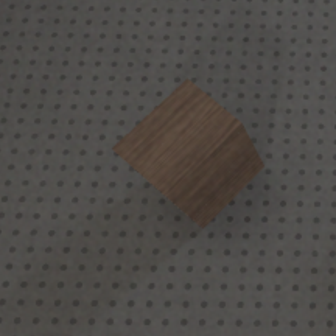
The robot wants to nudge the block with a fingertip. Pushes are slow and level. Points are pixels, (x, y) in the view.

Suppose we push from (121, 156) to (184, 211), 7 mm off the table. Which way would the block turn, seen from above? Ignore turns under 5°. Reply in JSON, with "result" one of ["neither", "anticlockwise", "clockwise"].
{"result": "anticlockwise"}
